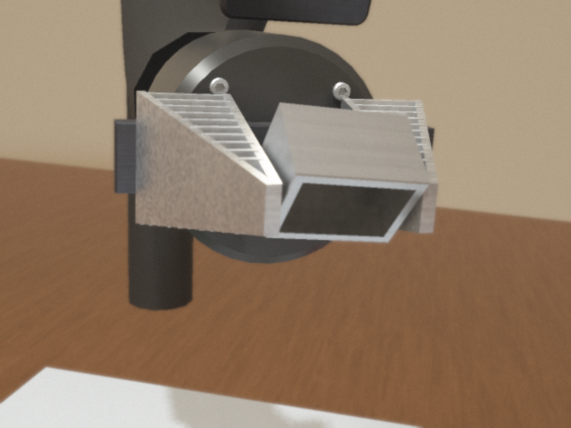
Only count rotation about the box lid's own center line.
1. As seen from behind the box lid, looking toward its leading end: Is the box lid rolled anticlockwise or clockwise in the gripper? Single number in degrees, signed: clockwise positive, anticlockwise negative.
-4.8

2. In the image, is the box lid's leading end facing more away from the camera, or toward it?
Toward

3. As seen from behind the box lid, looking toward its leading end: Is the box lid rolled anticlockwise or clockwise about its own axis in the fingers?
Anticlockwise

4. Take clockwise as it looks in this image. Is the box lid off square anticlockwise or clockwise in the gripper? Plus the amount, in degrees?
4.8° clockwise

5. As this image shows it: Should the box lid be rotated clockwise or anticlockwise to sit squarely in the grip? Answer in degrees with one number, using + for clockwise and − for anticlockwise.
-4.8
